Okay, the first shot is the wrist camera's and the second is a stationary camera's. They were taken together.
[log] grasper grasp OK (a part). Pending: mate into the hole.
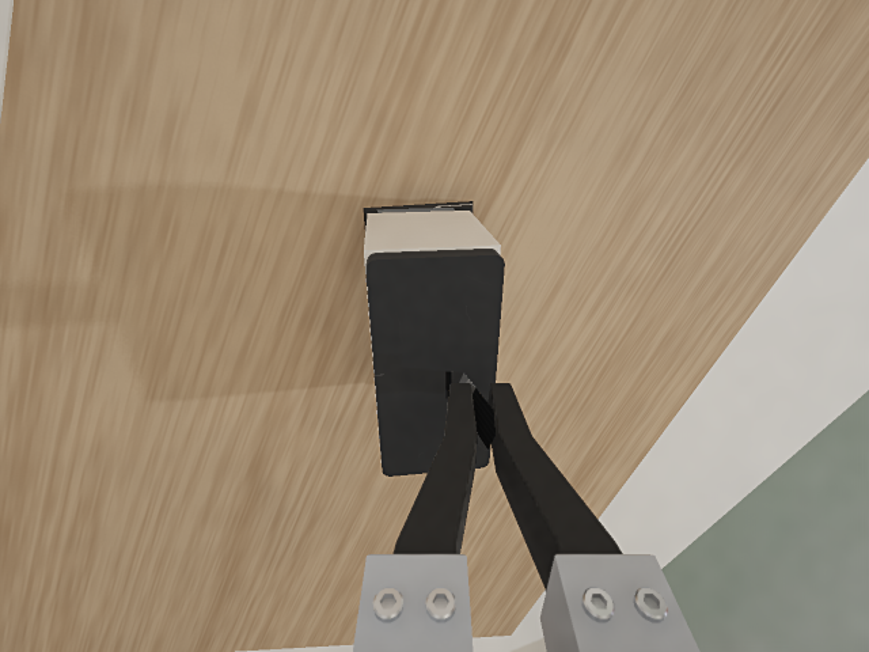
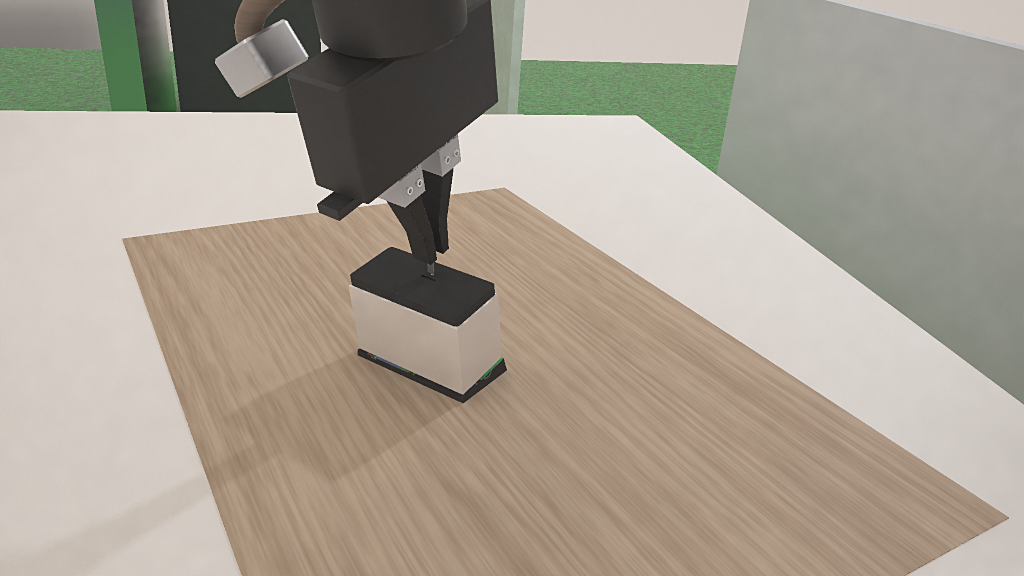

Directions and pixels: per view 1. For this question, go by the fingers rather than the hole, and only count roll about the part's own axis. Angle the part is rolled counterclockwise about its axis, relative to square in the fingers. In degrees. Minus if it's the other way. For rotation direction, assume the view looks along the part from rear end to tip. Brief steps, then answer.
Across its tip, its midline runs from (453, 396) to (464, 373)
Square in the fingers, that would run from (458, 396) to (459, 372)
So it's rolled about 23° clockwise
=> -23
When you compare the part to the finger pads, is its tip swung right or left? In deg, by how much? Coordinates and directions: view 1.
16° left
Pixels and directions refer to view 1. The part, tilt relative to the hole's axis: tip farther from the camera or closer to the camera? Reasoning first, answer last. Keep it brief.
Tip at (459, 384)
20 mm back along its center line: (483, 418)
If it were straight, that would be at (471, 427)
The difference has a component of 4.2 px closer to the camera
At about 2.81 px/mm, that's 4.2 / 2.81 = 1.5 mm
Its rear end leans asin(1.5 / 20) = 4° that way, so its tip points farther from the camera
=> farther
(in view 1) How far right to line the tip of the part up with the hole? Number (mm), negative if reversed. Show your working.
Tip at (459, 384), hole at (448, 385)
Gap along the axis ≈ 0.9 mm
Pushed straight in, it lands at (458, 383)
Its miss has a component of 9.8 px right
Scale that way ≈ 3.15 px/mm
Offset = 9.8 / 3.15 = 3.1 mm
=> -3.1
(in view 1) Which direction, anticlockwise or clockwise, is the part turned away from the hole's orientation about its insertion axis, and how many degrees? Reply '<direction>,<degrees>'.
clockwise,25
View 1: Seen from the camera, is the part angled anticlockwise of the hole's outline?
No
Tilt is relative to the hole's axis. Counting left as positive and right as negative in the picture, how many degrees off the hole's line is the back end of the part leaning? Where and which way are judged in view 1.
-11°
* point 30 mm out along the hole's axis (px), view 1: (466, 453)
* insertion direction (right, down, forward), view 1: [-0.12, -0.46, 0.88]
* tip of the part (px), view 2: (431, 273)
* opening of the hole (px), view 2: (428, 277)
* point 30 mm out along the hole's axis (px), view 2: (423, 233)
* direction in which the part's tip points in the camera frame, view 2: [0.04, 0.92, 0.40]
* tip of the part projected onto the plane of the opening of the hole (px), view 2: (431, 274)
